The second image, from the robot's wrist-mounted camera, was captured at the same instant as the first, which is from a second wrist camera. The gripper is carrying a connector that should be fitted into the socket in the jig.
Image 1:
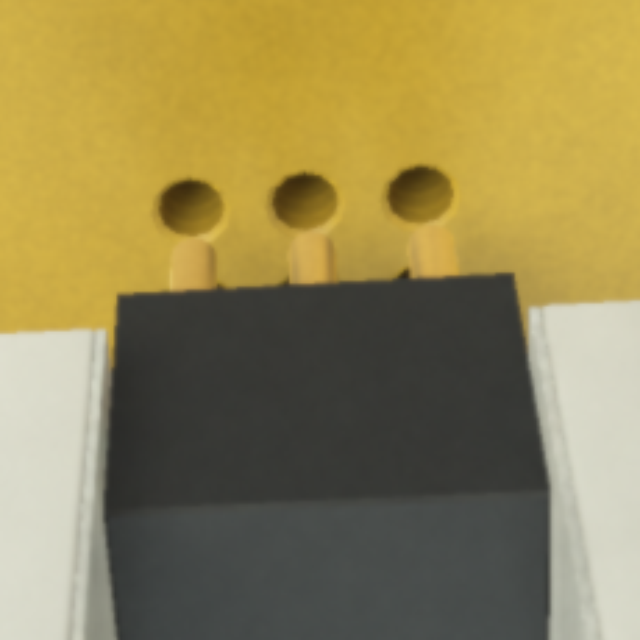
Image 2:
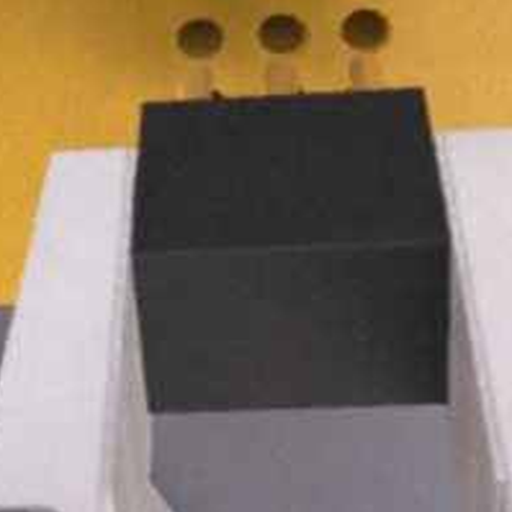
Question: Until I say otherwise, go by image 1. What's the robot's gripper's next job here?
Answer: It's lined up and straight, so push it straight in.
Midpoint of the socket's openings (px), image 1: [307, 254]
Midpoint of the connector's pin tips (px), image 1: [314, 301]
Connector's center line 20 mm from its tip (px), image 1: [323, 472]
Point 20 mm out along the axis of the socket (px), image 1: [315, 414]
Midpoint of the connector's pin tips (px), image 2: [281, 108]
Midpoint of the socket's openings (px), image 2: [283, 71]
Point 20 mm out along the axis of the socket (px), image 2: [289, 183]
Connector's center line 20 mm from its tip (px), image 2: [287, 228]
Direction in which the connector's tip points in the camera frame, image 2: [0.07, -0.56, 0.82]
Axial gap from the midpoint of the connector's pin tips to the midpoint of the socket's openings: 6.7 mm
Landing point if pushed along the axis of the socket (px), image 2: [280, 73]
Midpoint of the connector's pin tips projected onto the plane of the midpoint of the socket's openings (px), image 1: [312, 251]
